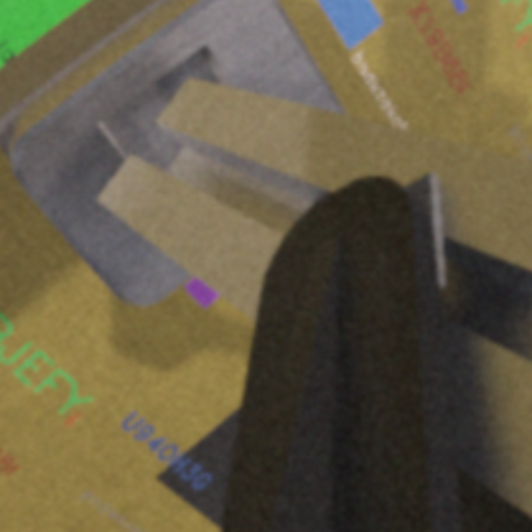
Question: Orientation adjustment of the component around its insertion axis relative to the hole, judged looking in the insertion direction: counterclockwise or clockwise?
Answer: clockwise
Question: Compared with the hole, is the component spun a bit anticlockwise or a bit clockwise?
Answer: anticlockwise
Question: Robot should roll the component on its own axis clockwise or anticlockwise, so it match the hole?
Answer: clockwise
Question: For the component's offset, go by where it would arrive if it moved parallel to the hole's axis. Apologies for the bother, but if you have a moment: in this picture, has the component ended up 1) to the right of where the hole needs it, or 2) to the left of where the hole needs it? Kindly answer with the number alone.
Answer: 2
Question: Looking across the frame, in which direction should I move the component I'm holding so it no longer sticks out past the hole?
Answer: To the right.
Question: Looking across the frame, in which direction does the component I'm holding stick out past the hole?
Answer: To the left.
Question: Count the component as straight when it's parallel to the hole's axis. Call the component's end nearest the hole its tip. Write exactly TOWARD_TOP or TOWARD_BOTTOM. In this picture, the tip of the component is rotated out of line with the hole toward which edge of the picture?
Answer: TOWARD_BOTTOM
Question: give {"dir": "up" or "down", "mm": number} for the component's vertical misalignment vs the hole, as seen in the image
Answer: {"dir": "down", "mm": 2.0}
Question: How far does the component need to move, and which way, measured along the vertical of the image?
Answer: 2.0 mm toward the top
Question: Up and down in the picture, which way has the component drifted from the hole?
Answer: Down
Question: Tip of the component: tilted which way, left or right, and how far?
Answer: 9° to the left
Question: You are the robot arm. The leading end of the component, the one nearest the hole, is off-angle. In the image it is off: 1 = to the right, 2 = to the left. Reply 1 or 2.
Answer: 2
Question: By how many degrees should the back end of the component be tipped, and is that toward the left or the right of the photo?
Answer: 9°, toward the left.
